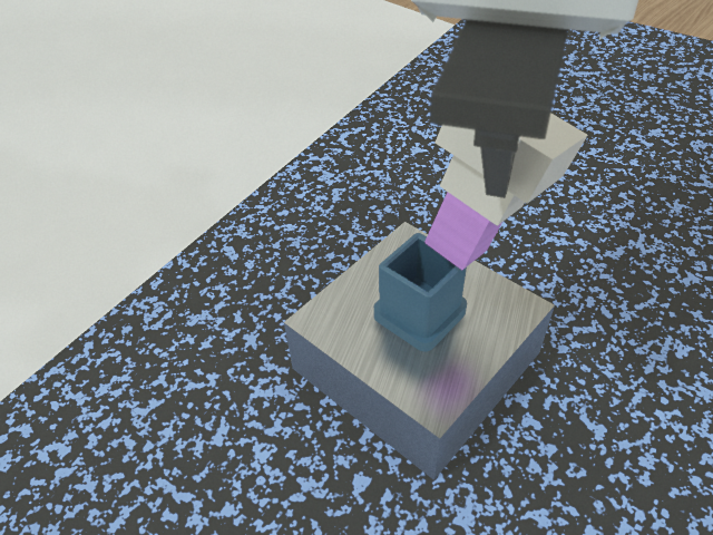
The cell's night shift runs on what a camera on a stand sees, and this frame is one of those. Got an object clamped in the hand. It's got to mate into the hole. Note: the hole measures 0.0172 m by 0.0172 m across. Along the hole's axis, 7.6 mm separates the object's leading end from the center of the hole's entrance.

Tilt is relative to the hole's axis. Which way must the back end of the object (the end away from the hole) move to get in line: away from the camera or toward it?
Toward it
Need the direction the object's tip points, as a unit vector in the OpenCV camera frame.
[-0.26, 0.71, 0.66]
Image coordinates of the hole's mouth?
(423, 262)
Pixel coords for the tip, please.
(455, 247)
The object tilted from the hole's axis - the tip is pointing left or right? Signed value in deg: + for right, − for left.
-16
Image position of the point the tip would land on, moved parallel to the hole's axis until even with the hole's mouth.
(453, 264)
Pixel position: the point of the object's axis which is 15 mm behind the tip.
(473, 211)
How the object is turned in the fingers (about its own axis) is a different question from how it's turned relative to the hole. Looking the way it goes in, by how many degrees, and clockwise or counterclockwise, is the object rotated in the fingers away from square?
It's rotated 23° clockwise away from square.
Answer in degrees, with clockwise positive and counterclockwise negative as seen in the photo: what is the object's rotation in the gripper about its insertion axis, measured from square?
+23°
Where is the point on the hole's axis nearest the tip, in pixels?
(424, 246)
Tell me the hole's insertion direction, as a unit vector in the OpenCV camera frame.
[0.03, 0.68, 0.73]
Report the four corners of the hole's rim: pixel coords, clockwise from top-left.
(386, 264), (418, 236), (460, 260), (428, 290)
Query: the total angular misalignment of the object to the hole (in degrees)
18 degrees
